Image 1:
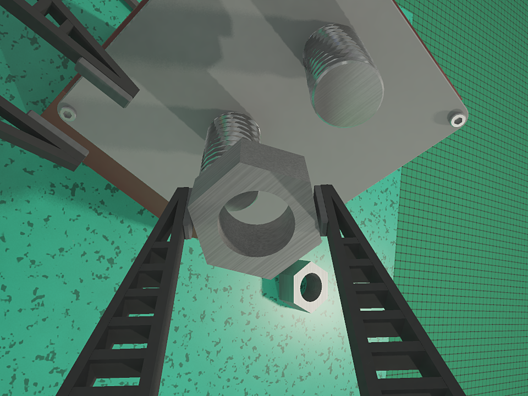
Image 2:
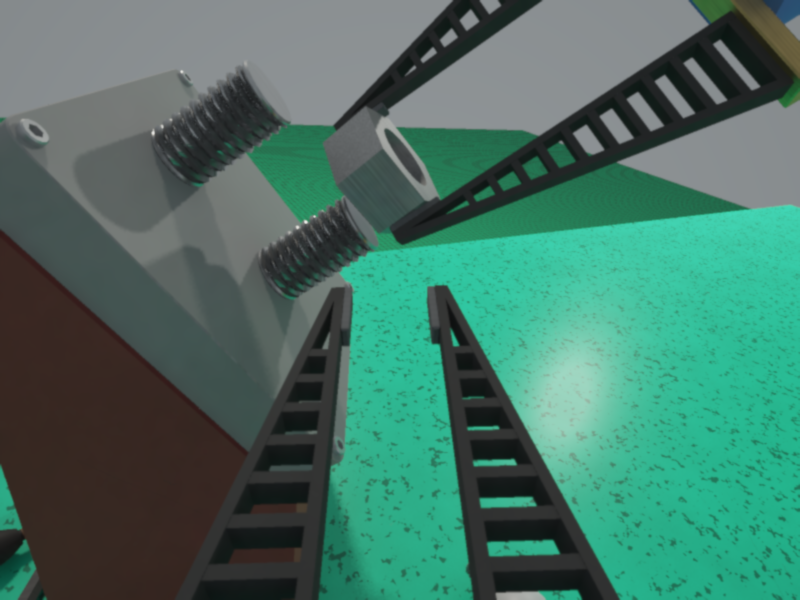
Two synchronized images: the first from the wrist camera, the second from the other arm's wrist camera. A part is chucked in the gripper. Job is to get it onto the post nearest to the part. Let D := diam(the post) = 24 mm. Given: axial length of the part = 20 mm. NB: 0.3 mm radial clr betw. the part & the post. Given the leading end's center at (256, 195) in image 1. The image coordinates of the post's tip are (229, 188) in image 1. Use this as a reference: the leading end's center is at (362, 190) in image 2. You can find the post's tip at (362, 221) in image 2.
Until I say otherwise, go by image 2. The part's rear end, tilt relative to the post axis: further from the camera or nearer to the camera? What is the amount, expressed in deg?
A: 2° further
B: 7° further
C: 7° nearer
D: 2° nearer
C
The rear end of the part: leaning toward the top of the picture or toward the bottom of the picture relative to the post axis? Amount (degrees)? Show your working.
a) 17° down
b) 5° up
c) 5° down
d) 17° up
Leading end at (362, 190)
20 mm back along its center line: (405, 157)
If it were straight, that would be at (408, 161)
The difference has a component of 4.5 px toward the top of the picture
At about 2.83 px/mm, that's 4.5 / 2.83 = 1.6 mm
Its rear end leans asin(1.6 / 20) = 5° that way, so its leading end points toward the bottom of the picture
Final answer: b
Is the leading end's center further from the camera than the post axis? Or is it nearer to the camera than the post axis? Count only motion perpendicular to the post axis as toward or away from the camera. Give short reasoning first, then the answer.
Image 2: leading end at (362, 190), post at (362, 221)
Image 1: leading end at (256, 195), post at (229, 188)
Let g be the gap along the axis, d the offset away from image 2's camera, and s the offset downward in image 2
s ≈ -9.5 mm
In image 2 it looks 6.3 mm out along the axis: 0.98 g + 0.21 d + 0.01 s = 6.3
In image 1 it looks 9.8 mm across the axis (right is positive): 0.56 d - 0.83 s = 9.8
Solving: g = 5.8 mm, d = 3.4 mm
Final answer: Further
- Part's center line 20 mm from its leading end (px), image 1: (256, 224)
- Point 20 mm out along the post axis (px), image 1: (225, 223)
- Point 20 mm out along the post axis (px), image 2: (408, 192)
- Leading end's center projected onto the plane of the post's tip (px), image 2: (350, 198)
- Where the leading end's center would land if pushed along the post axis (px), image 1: (256, 185)
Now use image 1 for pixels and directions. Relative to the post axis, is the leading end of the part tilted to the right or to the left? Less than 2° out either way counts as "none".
none
